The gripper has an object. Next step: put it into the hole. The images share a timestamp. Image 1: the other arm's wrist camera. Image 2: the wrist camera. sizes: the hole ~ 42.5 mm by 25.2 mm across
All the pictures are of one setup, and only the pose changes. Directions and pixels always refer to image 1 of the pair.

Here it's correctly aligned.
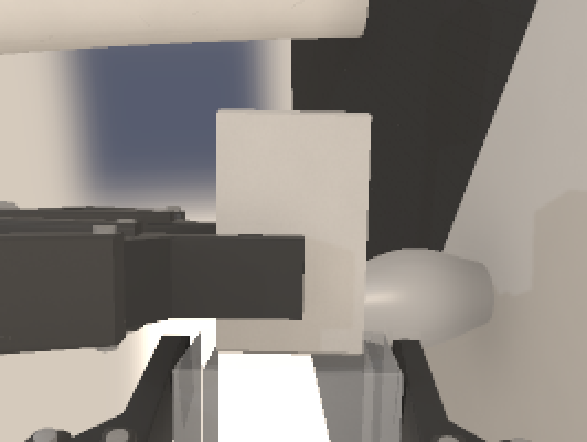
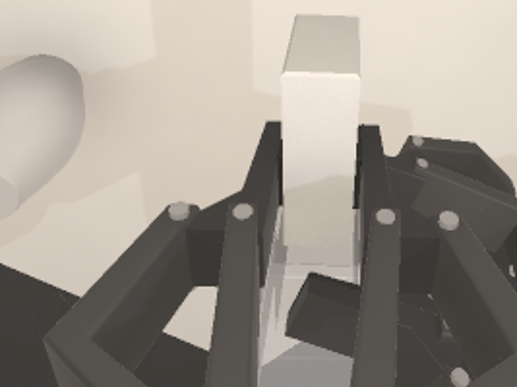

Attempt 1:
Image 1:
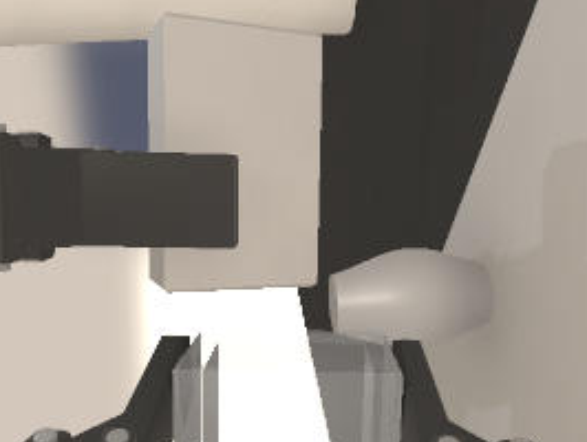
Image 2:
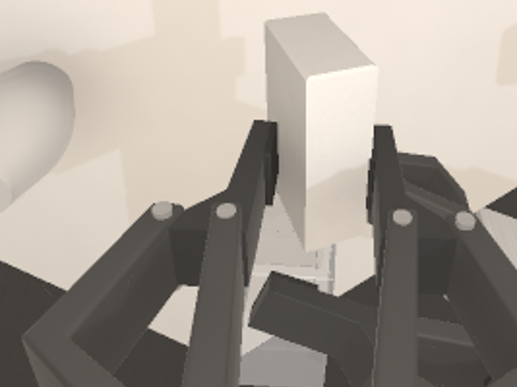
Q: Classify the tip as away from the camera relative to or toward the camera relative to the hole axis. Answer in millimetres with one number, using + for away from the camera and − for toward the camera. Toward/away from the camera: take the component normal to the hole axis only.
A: -9.1

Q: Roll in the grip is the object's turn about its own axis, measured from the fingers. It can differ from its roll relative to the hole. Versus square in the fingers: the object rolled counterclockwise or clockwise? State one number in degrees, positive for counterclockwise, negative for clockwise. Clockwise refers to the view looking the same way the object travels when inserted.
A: 24
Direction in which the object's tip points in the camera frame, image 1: [-0.02, 0.99, 0.10]

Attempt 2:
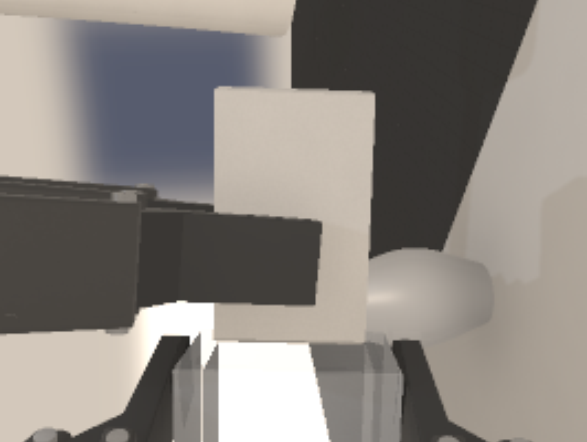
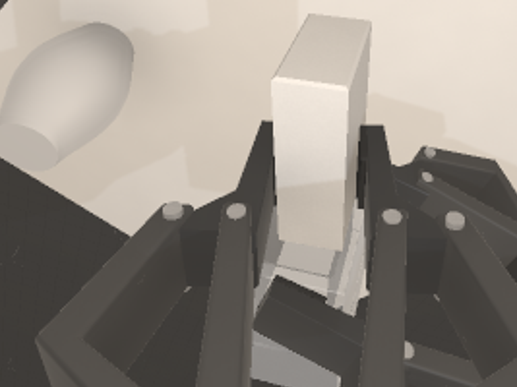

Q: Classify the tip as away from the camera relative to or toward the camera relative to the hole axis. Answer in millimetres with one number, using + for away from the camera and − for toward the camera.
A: -5.7

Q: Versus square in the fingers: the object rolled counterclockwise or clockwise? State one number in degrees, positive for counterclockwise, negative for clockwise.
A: -10
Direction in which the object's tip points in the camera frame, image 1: [-0.03, 0.99, 0.13]
